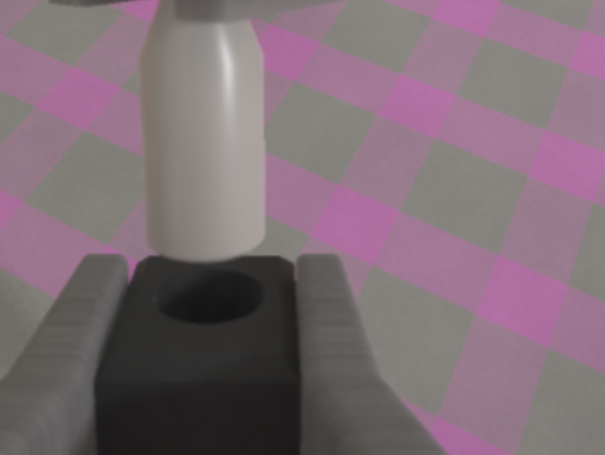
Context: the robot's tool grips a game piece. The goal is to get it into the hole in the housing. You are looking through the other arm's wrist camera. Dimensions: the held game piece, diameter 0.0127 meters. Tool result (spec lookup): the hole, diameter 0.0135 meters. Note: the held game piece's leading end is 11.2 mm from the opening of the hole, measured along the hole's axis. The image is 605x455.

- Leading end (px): (205, 238)
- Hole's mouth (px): (209, 294)
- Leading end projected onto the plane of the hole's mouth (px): (207, 333)
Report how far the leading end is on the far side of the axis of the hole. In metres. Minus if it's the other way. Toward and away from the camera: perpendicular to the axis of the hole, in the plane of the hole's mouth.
-0.009
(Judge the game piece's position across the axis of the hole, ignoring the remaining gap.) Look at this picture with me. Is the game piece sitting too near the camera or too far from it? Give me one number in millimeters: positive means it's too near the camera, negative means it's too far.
+9 mm
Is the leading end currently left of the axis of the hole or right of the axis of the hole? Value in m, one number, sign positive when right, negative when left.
0.000
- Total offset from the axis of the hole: 0.009 m
